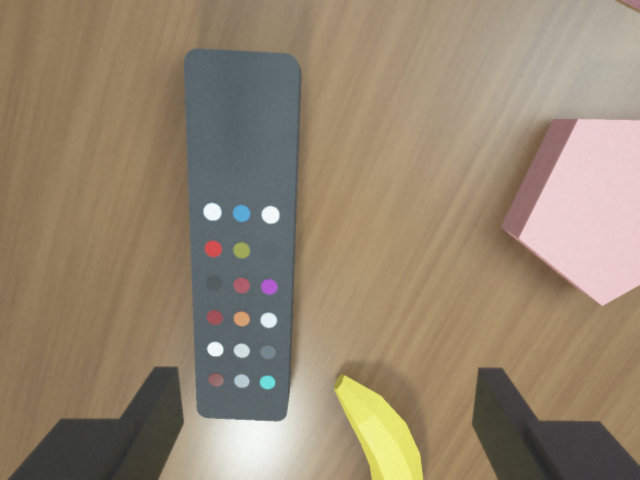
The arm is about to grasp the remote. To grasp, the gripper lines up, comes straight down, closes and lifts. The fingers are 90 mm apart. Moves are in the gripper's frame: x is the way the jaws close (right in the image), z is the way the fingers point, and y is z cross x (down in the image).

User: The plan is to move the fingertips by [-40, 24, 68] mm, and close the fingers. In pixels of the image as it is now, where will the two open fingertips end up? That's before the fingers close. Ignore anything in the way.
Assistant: [148, 347] and [335, 347]

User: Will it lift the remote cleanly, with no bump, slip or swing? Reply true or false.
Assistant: true

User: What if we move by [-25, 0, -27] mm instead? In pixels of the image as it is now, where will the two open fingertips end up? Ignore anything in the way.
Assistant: [47, 460] and [408, 462]

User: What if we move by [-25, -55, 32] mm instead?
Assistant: [123, 198] and [384, 198]
